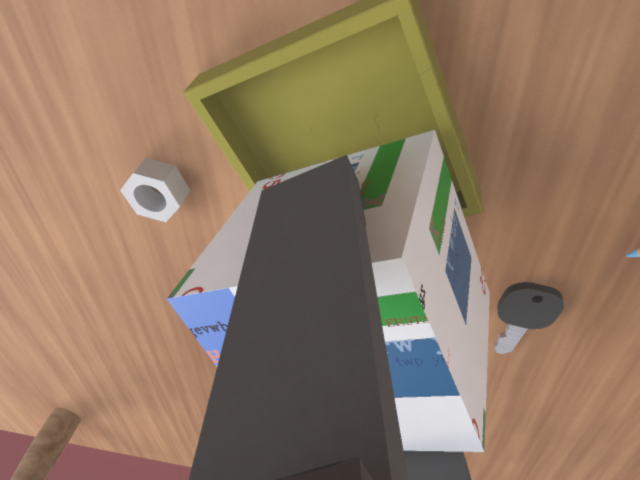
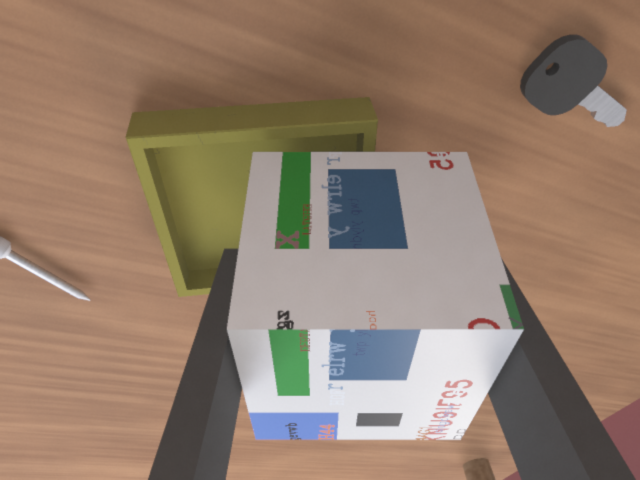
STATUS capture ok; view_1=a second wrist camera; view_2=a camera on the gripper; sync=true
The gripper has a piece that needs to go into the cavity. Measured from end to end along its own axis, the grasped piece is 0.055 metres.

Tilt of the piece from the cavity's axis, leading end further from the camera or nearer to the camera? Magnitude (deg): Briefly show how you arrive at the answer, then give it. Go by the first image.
If it were straight, the piece would be seen about 42° from end-on
It's seen about 38° from end-on
Its back end leans 42 - 38 = 4° nearer to the camera, so its leading end points further from the camera
So: 4° further

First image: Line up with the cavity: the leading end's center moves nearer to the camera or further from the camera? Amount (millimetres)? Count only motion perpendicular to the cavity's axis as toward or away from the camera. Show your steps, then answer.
The first image: leading end at x=373, y=237, cavity at x=336, y=155
The second image: leading end at x=354, y=225, cavity at x=264, y=221
Let g be the gap along the axis, d the offset away from the first image's camera, and s the offset to the right in the first image
s ≈ 16.5 mm
In the first image it looks 20.8 mm out along the axis: 0.56 g + 0.83 d - 0.08 s = 20.8
In the second image it looks 27.4 mm across the axis (right is positive): 0.85 d + 0.53 s = 27.4
Solving: g = 7.0 mm, d = 21.9 mm
So: 21.9 mm nearer

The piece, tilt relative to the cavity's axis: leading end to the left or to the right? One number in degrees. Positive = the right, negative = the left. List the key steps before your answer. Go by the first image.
Leading end at x=373, y=237
10 mm back along its center line: x=366, y=256
If it were straight, that would be at x=369, y=259
The difference has a component of 3.6 px to the left
At about 3.36 px/mm, that's 3.6 / 3.36 = 1.1 mm
Its back end leans asin(1.1 / 10) = 6° that way, so its leading end points to the right
So: 6
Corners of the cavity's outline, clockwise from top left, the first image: x=199, y=99, x=397, y=15, x=467, y=207, x=296, y=248
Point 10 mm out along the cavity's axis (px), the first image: x=330, y=174
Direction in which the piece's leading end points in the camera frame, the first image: [0.28, -0.58, 0.76]
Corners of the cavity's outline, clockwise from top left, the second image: x=143, y=148, x=364, y=132, x=354, y=274, x=187, y=290
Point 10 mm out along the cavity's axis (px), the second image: x=266, y=243
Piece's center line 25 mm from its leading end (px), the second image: x=358, y=291
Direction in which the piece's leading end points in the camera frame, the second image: [0.00, -0.74, 0.67]
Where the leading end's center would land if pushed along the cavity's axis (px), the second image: x=350, y=210
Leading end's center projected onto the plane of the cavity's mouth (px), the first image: x=375, y=222
